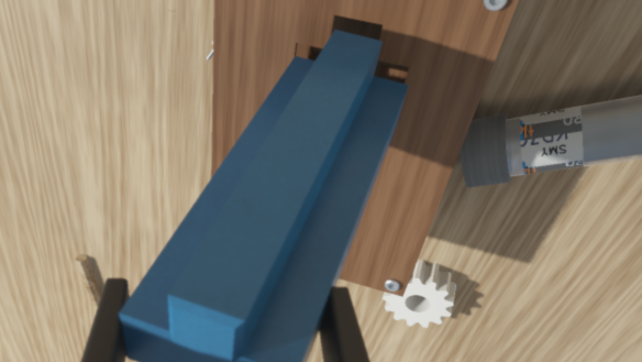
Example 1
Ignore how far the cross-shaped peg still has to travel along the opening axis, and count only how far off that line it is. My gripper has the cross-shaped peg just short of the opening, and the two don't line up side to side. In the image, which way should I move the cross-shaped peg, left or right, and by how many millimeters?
Left, 2 mm
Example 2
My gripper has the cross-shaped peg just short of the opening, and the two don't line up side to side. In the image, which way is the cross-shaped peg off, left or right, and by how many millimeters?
Right, 2 mm
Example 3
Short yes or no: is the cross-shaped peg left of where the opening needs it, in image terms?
No
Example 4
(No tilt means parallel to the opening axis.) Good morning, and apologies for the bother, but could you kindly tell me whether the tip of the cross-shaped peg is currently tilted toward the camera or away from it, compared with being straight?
Toward
